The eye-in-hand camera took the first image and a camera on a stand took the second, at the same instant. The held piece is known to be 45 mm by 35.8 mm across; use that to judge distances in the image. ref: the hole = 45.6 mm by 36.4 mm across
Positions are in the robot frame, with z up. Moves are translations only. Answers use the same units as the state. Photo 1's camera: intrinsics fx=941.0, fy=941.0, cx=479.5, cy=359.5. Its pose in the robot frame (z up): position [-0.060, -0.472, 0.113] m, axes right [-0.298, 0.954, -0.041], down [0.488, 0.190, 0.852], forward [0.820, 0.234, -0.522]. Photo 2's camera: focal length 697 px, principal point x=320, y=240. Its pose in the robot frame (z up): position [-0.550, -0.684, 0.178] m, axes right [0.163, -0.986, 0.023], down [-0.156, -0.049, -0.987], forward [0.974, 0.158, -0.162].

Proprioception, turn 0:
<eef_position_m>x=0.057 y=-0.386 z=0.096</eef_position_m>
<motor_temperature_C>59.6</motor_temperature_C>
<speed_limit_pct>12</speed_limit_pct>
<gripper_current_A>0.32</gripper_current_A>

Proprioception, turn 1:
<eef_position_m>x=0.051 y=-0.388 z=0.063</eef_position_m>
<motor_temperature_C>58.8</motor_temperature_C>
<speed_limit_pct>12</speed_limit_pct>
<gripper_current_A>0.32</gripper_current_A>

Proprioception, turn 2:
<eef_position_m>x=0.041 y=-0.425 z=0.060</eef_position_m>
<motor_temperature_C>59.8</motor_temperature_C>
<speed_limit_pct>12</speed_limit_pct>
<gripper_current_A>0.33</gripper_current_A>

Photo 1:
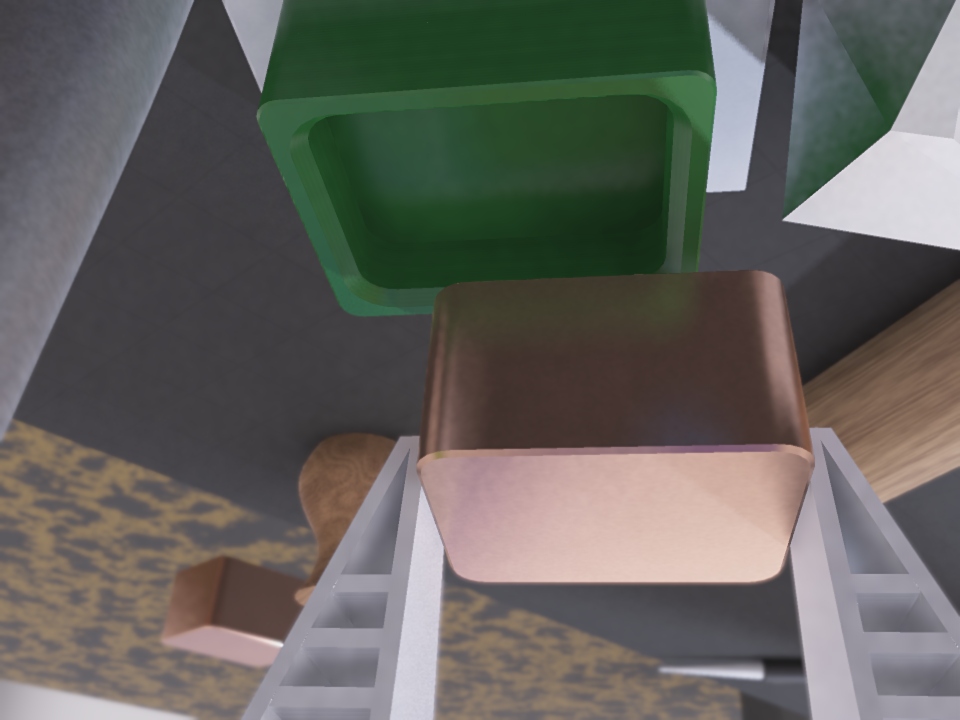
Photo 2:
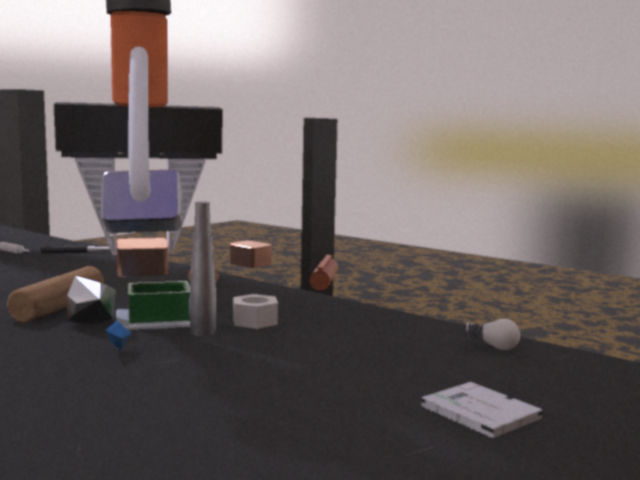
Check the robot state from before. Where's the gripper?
x=0.041 y=-0.425 z=0.060

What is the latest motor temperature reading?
59.8 C

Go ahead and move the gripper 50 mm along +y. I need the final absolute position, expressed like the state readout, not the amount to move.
x=0.041 y=-0.375 z=0.060
